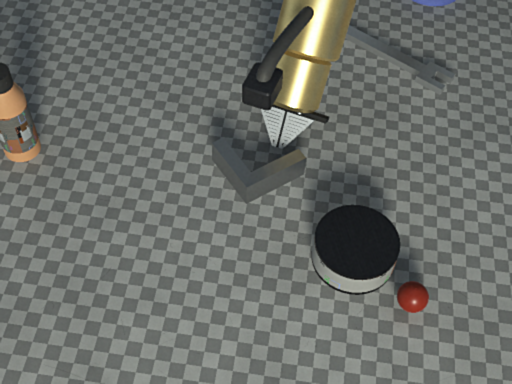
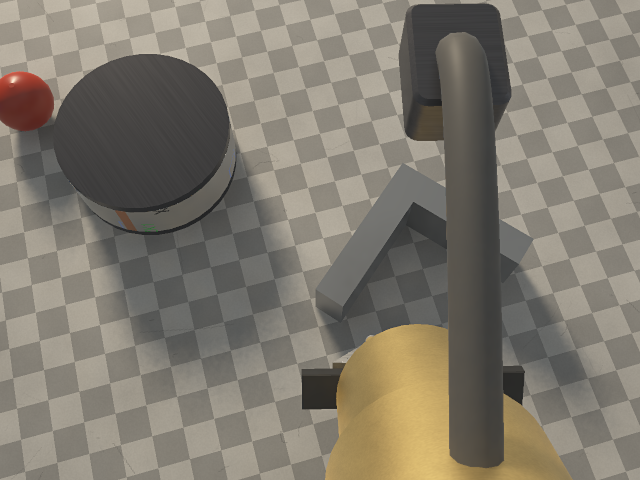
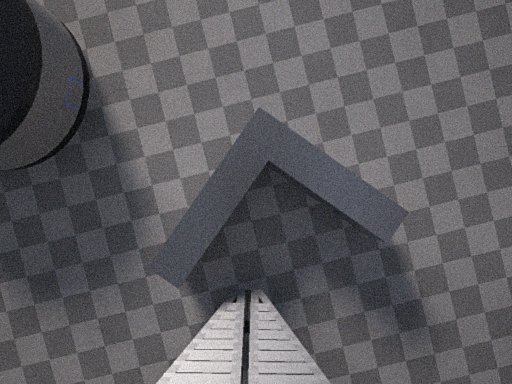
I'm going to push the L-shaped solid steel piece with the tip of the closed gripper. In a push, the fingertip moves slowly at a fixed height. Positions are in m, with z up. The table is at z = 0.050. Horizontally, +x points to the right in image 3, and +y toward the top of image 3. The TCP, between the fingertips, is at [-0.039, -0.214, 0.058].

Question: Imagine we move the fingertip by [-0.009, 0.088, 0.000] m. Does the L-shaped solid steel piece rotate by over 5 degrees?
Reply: Yes

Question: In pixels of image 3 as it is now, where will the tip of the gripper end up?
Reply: [228, 109]

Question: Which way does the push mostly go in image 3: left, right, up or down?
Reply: up

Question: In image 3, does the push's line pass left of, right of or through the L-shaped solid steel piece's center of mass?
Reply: Left of it

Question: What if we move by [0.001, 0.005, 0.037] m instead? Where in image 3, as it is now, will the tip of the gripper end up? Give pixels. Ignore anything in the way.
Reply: [246, 326]
